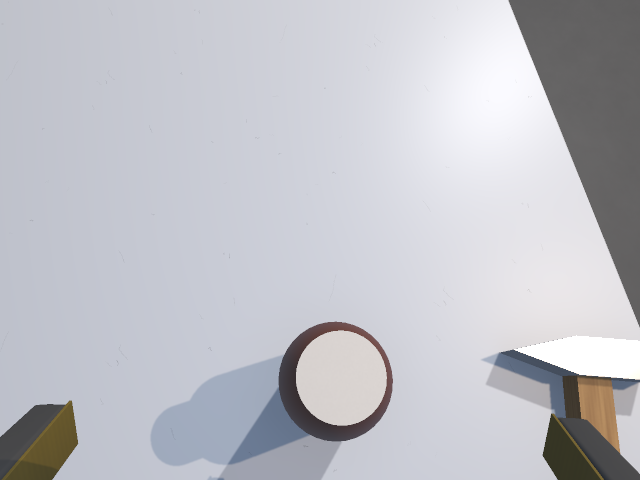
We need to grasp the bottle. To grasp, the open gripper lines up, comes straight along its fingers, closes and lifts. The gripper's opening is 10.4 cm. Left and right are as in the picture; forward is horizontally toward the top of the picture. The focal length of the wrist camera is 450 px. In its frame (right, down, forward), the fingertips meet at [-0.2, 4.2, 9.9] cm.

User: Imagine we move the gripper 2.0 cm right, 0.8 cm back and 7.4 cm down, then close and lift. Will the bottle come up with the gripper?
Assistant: No.

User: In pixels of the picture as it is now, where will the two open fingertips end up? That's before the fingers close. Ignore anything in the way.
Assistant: [225, 432] and [505, 440]

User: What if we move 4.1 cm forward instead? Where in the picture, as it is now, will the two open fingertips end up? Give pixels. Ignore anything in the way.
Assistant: [103, 244] and [520, 256]

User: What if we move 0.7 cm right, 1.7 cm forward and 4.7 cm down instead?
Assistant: [175, 357] and [489, 365]
